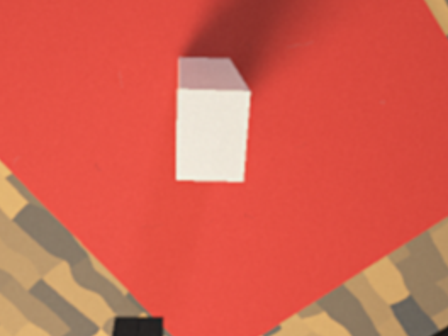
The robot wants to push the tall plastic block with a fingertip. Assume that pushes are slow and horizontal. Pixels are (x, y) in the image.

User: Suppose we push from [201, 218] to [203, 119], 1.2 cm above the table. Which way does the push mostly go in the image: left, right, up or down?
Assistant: up

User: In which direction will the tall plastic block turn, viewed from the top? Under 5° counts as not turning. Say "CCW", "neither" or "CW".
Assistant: neither
